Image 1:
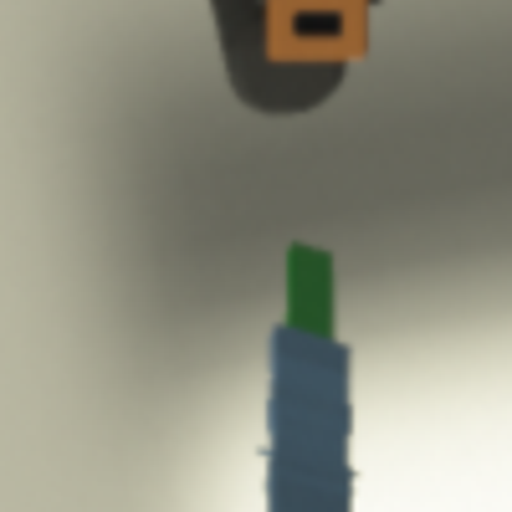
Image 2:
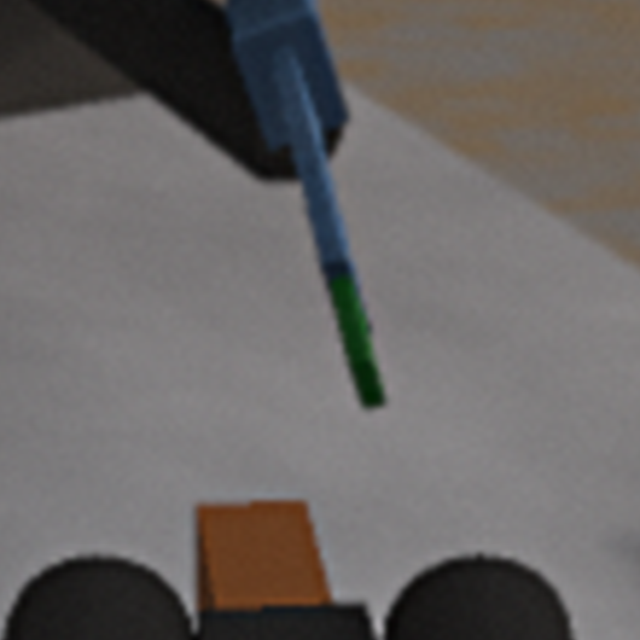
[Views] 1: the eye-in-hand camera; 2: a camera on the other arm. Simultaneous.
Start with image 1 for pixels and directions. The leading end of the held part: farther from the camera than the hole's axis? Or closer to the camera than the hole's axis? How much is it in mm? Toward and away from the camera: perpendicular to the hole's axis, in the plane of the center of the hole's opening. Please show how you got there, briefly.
Image 1: tip at (310, 255), hole at (318, 24)
Image 2: tip at (367, 386), hole at (249, 560)
Let g be the gap along the axis, d the offset away from image 1's camera, and s the offset to the right in image 1
s ≈ -0.7 mm
In image 1 it looks 18.8 mm out along the axis: 0.41 g + 0.91 d = 18.8
In image 2 it looks 10.1 mm out along the axis: 0.52 g - 0.17 d - 0.83 s = 10.1
Solving: g = 21.8 mm, d = 10.8 mm
Answer: Farther, 10.8 mm
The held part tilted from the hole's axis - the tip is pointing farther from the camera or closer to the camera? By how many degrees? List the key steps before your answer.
If it were straight, the held part would be seen about 29° from end-on
It's seen about 31° from end-on
Its tail end leans 31 - 29 = 2° farther from the camera, so its tip points closer to the camera
Answer: Closer, 2 degrees
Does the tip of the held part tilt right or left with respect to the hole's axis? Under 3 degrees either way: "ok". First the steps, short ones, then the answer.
Tip at (310, 255)
30 mm back along its center line: (309, 461)
If it were straight, that would be at (309, 449)
The difference has a component of 0.6 px right
At about 12.77 px/mm, that's 0.6 / 12.77 = 0.0 mm
Its tail end leans asin(0.0 / 30) = 0° that way
Answer: ok
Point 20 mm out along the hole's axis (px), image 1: (318, 128)
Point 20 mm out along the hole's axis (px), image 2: (215, 412)
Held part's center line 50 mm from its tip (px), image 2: (300, 116)
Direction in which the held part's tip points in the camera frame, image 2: [0.09, 0.56, -0.83]
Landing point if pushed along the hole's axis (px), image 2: (419, 543)
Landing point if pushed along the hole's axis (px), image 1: (310, 137)
